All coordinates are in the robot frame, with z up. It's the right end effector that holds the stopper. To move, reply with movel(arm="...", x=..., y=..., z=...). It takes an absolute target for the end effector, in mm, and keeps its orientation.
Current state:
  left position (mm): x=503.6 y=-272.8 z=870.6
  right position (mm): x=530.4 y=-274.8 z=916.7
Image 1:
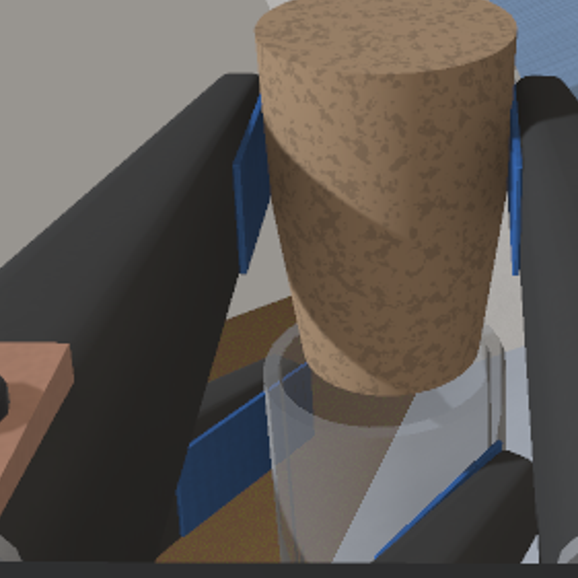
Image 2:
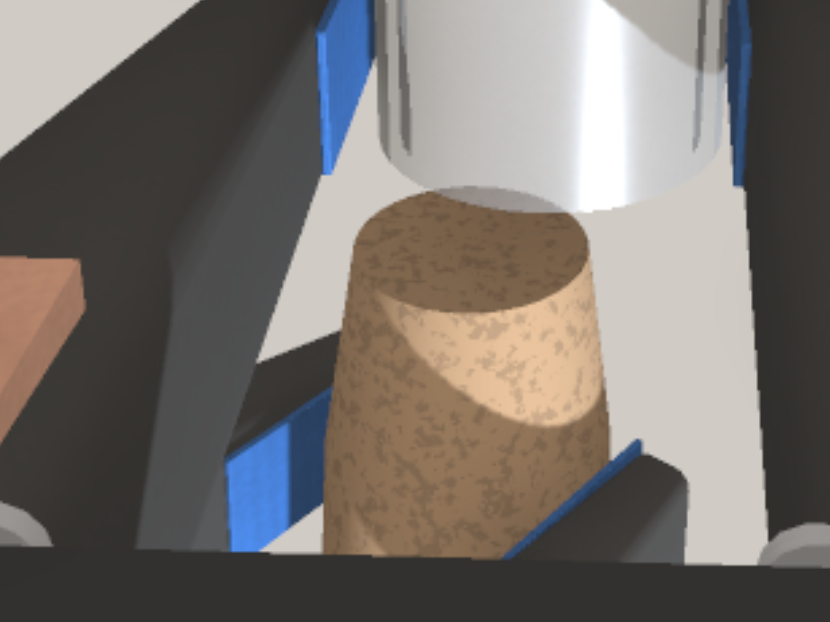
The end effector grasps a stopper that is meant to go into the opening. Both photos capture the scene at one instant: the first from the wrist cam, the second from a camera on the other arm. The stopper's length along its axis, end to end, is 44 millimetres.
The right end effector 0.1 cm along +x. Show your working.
Now at x=530.4 y=-274.8 z=916.7
Move by x=1.0 y=0.0 z=0.0
x: 530.4 + 1.0 = 531.4
y: -274.8 + 0.0 = -274.8
z: 916.7 + 0.0 = 916.7
Final answer: movel(arm="right", x=531.4, y=-274.8, z=916.7)
